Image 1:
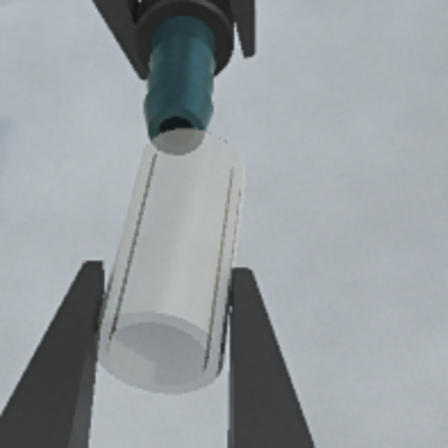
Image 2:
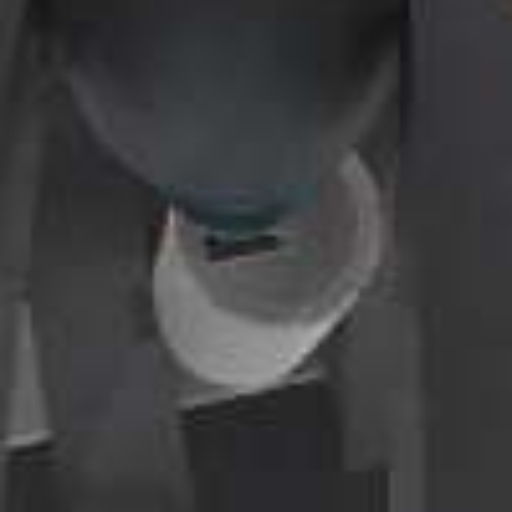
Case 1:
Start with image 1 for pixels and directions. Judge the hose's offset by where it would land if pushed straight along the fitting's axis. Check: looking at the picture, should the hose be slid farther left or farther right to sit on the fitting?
Farther left

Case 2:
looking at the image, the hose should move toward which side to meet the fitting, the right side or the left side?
the left side

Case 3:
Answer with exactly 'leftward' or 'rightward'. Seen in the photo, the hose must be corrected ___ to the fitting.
leftward

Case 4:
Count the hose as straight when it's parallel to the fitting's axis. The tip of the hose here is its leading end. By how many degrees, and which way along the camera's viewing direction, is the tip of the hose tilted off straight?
4° toward the camera

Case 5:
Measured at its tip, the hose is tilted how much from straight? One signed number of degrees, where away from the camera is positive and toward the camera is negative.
-4°

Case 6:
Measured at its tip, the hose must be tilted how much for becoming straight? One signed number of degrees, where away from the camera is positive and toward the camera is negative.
+4°

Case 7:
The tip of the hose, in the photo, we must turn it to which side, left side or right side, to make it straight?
left

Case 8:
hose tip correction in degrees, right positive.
-5

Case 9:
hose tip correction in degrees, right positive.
-5

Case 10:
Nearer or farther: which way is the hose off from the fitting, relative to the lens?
Nearer

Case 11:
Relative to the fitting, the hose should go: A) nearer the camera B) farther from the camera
B

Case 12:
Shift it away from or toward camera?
Away
